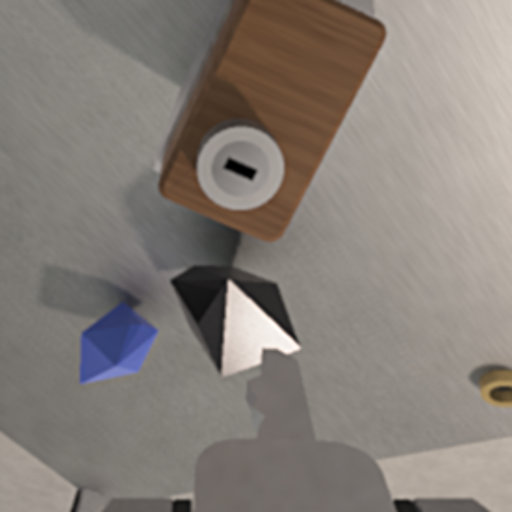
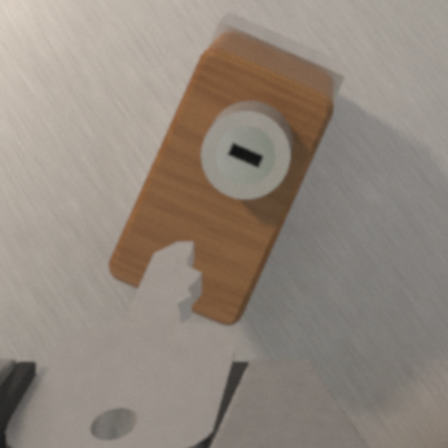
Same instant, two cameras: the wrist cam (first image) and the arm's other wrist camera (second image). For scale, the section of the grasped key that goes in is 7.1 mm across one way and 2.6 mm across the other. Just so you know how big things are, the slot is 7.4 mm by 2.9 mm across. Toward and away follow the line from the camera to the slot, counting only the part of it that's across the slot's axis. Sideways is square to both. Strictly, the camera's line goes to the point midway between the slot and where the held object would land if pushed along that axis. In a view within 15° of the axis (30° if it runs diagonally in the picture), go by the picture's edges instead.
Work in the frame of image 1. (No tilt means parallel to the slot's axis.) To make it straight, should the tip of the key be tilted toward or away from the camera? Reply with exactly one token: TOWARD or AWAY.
TOWARD
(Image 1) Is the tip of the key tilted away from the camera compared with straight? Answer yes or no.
yes
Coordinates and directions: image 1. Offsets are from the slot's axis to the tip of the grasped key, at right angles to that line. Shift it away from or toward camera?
Toward
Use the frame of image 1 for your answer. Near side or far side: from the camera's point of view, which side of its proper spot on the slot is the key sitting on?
Far side
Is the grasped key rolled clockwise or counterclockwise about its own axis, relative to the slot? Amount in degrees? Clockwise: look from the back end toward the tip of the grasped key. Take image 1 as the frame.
Counterclockwise, 24°
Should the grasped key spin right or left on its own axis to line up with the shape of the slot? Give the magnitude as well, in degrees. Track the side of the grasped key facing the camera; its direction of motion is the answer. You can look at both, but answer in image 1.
Right, 24°
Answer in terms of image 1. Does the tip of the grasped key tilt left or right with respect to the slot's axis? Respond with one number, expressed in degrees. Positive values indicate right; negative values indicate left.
1
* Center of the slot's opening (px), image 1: (240, 169)
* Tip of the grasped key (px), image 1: (268, 356)
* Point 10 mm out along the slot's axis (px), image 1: (243, 182)
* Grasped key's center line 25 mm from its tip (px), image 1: (288, 488)
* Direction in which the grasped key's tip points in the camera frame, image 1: [0.05, -0.23, 0.97]
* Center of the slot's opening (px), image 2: (245, 155)
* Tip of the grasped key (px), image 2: (185, 251)
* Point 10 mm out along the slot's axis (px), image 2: (239, 171)
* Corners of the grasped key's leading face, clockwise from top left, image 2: (177, 241), (193, 241), (193, 260), (177, 260)
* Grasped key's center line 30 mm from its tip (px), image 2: (128, 404)
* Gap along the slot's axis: 62.8 mm
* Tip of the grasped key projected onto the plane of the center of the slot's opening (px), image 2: (244, 119)
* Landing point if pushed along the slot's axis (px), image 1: (240, 202)
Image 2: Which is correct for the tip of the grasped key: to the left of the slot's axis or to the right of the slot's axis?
Left
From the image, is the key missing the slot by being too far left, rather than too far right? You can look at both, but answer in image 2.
Yes
